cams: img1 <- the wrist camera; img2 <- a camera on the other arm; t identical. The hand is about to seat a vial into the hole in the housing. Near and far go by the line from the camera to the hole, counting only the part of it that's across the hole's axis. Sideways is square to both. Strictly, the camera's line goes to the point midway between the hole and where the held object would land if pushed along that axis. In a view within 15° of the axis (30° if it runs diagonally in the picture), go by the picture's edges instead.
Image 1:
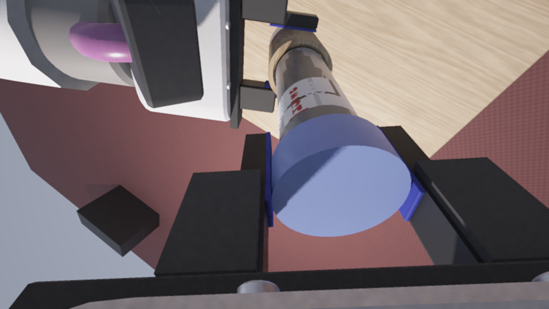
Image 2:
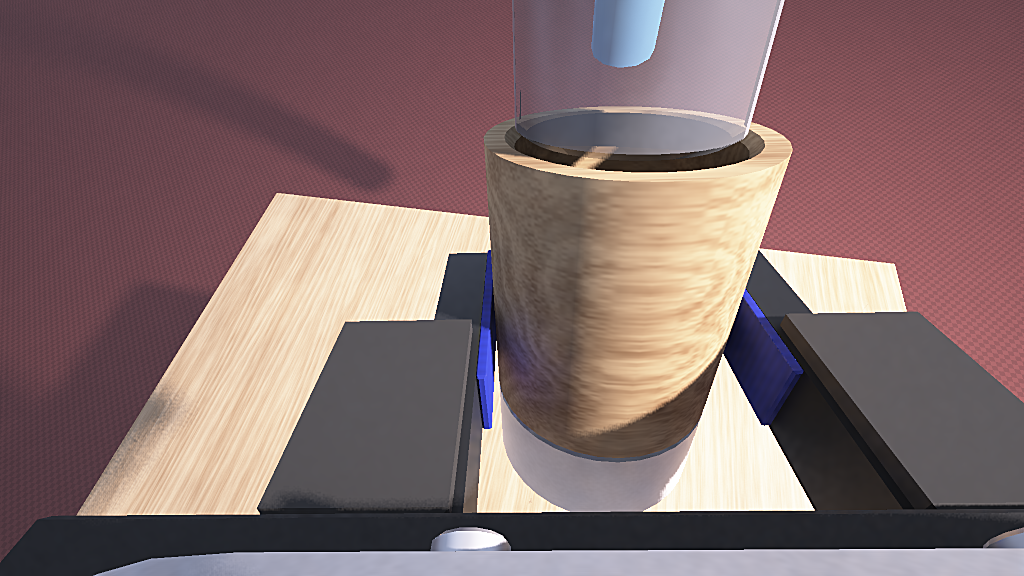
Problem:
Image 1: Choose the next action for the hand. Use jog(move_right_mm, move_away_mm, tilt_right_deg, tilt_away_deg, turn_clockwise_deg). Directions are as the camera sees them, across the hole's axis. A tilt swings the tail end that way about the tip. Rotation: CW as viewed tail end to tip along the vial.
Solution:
jog(-0.1, 0.3, 0, 0, 0)
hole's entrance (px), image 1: (300, 73)
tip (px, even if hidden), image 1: (300, 73)
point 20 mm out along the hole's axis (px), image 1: (304, 88)
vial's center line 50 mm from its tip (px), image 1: (314, 118)
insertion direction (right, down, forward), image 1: [-0.01, -0.63, 0.78]
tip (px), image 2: (624, 131)
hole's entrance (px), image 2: (626, 133)
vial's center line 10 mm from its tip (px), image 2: (635, 38)
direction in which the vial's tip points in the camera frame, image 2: [0.03, 0.83, 0.55]
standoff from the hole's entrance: 0.2 mm
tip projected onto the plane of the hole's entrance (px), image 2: (624, 133)
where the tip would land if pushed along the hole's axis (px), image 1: (300, 73)
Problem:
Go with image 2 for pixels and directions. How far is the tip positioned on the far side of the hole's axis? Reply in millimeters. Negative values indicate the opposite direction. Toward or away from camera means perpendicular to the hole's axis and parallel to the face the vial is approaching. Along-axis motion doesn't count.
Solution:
-0.1
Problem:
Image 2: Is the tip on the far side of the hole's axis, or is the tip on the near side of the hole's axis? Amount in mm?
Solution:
near side, 0.1 mm
